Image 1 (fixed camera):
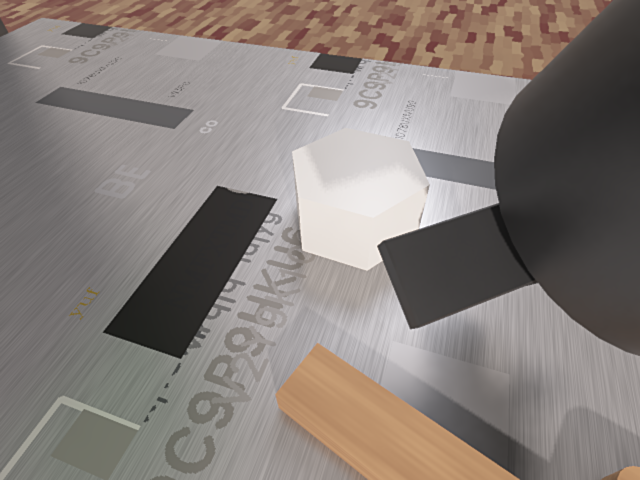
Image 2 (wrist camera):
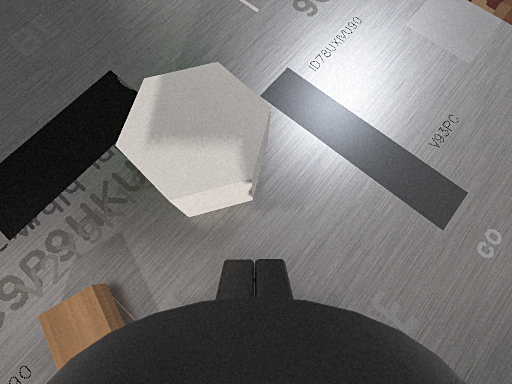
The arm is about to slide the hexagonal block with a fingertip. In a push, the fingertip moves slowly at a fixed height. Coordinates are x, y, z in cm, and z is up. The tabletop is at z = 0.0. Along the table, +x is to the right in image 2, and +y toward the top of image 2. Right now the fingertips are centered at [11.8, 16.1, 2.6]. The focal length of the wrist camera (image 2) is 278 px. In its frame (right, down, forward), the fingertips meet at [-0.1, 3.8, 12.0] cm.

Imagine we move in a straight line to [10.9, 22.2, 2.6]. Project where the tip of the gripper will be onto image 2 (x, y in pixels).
[235, 149]

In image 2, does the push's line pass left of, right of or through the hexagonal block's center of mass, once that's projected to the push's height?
Right of it

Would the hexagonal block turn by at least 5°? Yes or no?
Yes
